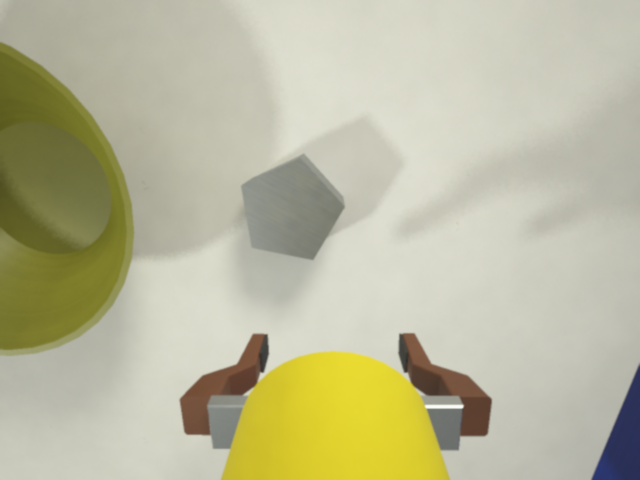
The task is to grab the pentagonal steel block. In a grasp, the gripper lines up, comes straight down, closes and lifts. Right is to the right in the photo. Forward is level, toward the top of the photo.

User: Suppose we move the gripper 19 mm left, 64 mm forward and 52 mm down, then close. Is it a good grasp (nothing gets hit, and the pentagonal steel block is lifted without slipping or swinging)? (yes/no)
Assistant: yes

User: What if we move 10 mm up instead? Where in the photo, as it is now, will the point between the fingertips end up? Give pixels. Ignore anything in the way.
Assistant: [333, 354]

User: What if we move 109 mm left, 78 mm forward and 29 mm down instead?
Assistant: [117, 172]

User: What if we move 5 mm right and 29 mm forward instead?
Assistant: [343, 288]

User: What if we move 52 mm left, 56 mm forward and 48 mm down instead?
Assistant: [241, 207]

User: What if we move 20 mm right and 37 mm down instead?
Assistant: [368, 309]

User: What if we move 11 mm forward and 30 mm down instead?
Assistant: [333, 296]

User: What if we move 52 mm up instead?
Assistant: [334, 422]

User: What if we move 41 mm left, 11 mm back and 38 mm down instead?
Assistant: [263, 323]
